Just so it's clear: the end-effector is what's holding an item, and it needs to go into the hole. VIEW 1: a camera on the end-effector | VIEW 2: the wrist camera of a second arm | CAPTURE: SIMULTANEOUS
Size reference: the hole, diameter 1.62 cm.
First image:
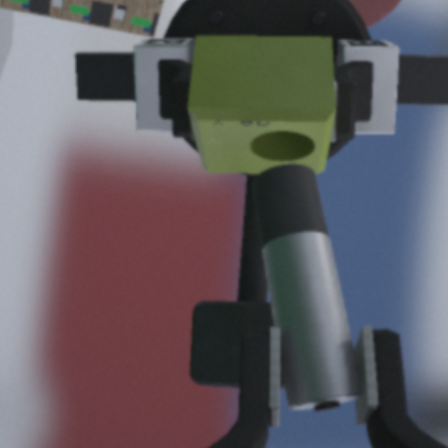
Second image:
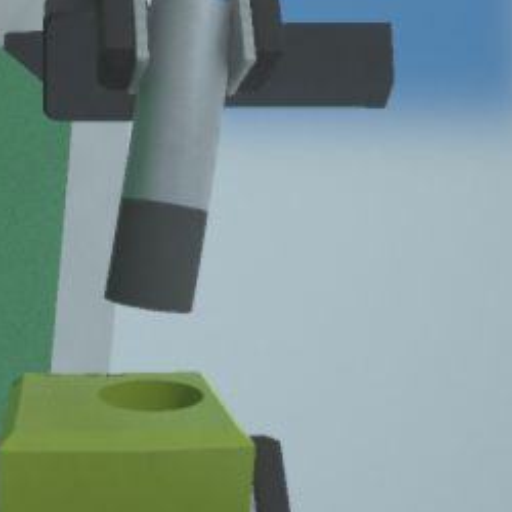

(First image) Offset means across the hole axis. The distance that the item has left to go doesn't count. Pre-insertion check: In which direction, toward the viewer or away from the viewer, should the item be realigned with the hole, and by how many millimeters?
Away from the viewer, 8.0 mm
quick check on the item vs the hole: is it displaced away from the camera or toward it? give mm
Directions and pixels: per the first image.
toward the camera, 8.0 mm
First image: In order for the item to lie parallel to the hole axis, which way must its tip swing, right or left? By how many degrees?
Right, 9°
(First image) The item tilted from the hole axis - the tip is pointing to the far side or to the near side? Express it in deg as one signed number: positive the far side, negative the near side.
4
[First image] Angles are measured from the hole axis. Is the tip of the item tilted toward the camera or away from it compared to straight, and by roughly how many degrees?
Away from the camera, 4°
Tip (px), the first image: (283, 178)
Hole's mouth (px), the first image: (282, 146)
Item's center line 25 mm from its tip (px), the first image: (303, 284)
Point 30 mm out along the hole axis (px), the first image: (282, 264)
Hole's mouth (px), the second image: (150, 394)
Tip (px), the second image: (147, 306)
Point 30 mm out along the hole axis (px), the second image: (154, 197)
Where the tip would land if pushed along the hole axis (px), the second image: (145, 380)
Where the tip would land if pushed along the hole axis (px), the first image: (283, 131)
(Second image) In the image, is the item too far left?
Yes
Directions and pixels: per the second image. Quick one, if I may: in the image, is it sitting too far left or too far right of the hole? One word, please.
left
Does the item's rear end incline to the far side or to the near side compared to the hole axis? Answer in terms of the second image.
Far side
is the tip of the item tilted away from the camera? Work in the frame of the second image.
no
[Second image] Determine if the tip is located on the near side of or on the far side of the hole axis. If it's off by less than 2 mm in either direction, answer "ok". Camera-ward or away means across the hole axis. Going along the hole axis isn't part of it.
Far side
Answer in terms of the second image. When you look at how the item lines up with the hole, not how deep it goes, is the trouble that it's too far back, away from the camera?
Yes
